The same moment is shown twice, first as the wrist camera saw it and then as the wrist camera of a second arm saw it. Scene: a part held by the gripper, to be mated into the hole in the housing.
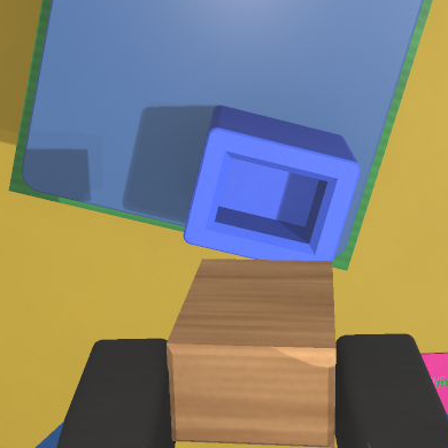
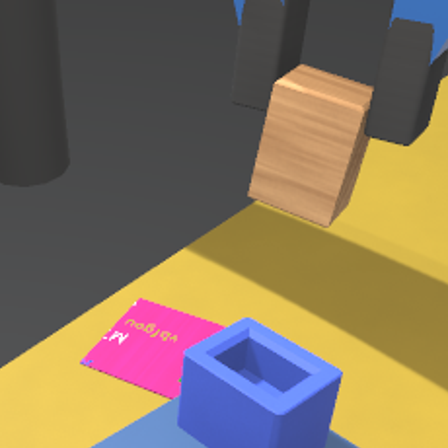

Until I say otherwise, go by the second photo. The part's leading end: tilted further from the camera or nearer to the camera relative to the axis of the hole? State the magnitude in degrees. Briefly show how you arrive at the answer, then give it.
If it were straight, the part would be seen about 64° from end-on
It's seen about 61° from end-on
Its rear end leans 64 - 61 = 3° nearer to the camera, so its leading end points further from the camera
So: Further, 3°

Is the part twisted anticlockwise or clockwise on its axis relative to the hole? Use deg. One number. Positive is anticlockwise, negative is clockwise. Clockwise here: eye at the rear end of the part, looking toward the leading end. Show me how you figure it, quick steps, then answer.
Across its leading end, its midline runs from (262, 189) to (334, 217)
Matched to the hole, that would run from (267, 186) to (328, 221)
So it's rolled about 15° anticlockwise
So: 15

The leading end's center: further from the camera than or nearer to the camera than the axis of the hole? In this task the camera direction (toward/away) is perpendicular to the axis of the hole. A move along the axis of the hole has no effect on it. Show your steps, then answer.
The second photo: leading end at (297, 203), hole at (262, 361)
The first photo: leading end at (267, 297), hole at (271, 204)
Let g be the gap along the axis, d the offset away from the second photo's camera, and s the offset to the right in the second photo
s ≈ 1.6 mm
In the second photo it looks 33.0 mm out along the axis: 0.8 g + 0.6 d = 33.0
In the first photo it looks 12.7 mm out along the axis: 0.32 g + 0.92 d + 0.21 s = 12.7
Solving: g = 42.2 mm, d = -1.2 mm
So: Nearer

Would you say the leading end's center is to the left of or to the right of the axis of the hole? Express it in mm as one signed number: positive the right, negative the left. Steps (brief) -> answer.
Leading end at (297, 203), hole at (262, 361)
Gap along the axis ≈ 42.0 mm
Pushed straight in, it lands at (269, 365)
Its miss has a component of 7.1 px to the right
Scale that way ≈ 4.36 px/mm
Offset = 7.1 / 4.36 = 1.6 mm
So: 1.6

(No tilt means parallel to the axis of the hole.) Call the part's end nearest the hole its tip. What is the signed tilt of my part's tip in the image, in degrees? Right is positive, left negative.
-5°

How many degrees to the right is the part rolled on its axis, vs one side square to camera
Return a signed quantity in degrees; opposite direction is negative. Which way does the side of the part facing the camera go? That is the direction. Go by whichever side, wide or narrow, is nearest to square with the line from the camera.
-15
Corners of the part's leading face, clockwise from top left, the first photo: (208, 261), (326, 264), (325, 332), (211, 329)
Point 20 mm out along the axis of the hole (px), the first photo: (275, 242)
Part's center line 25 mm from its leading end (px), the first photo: (251, 397)
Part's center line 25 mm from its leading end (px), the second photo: (329, 87)
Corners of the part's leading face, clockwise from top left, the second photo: (251, 198), (272, 180), (342, 207), (324, 227)
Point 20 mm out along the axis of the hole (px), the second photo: (274, 289)
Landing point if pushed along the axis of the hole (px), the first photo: (261, 201)

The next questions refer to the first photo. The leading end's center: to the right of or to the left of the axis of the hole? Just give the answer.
Left

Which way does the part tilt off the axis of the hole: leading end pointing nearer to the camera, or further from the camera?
Further

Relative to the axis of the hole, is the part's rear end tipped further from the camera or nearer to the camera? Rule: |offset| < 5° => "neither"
neither
